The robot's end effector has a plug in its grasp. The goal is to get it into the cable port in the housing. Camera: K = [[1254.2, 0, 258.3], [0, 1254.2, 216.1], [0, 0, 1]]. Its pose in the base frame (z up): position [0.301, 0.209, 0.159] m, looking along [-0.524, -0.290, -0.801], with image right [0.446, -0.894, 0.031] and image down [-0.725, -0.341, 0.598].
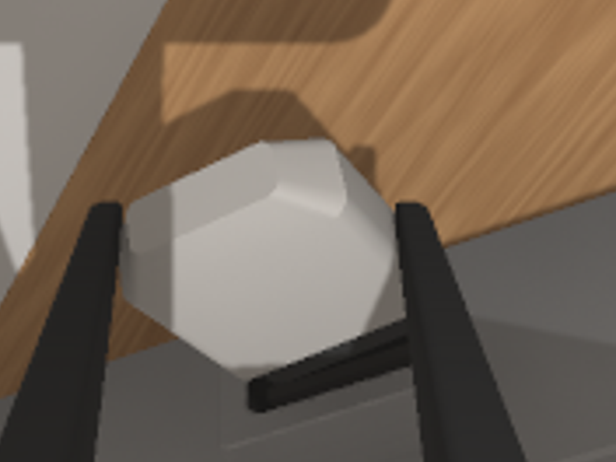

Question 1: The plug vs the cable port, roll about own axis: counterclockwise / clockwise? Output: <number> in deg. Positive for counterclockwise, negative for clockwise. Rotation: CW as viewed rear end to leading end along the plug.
-2
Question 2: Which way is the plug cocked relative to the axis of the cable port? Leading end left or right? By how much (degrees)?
right, 12°
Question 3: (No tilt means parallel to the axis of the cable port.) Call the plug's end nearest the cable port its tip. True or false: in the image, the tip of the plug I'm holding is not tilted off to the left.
True
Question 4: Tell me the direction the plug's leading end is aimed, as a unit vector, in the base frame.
[-0.50, -0.80, -0.34]
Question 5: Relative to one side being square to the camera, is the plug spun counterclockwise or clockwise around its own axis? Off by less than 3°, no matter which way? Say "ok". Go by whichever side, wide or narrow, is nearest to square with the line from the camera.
clockwise
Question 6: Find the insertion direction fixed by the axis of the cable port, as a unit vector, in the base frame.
[-0.65, -0.76, 0.00]
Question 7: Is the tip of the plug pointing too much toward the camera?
No
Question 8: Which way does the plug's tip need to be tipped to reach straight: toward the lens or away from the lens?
Toward the lens, by 18°.
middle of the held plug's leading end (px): (351, 329)
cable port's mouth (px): (337, 367)
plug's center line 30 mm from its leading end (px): (242, 235)
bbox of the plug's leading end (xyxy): [261, 268, 448, 389]
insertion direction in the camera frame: [0.38, 0.73, 0.56]
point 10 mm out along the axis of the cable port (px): (310, 317)
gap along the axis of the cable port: 5.2 mm
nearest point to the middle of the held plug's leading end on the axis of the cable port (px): (323, 342)
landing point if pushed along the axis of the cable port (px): (364, 355)
